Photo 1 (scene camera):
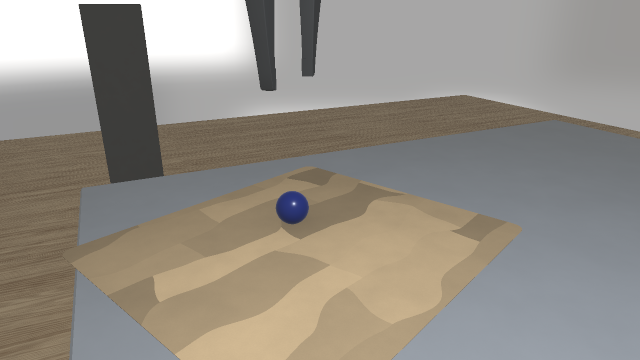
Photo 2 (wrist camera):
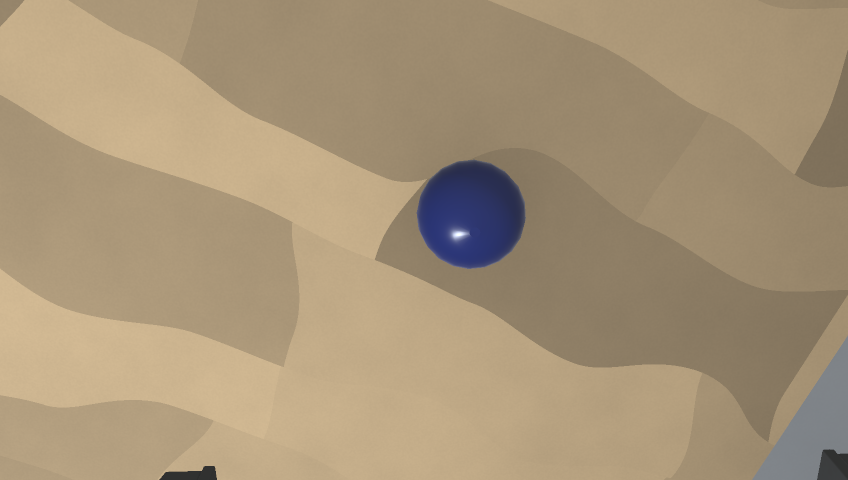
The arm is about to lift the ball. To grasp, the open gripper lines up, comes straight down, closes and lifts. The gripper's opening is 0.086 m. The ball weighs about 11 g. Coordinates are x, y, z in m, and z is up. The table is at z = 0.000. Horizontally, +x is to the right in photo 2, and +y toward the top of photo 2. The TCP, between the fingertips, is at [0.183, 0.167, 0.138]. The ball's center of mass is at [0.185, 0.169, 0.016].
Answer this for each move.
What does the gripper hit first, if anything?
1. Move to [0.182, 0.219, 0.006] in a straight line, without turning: Nothing
